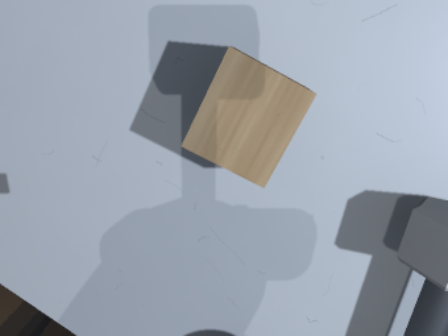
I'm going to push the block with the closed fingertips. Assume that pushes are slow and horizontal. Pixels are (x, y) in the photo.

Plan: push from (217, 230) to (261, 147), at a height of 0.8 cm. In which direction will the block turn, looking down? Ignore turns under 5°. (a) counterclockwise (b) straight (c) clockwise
a
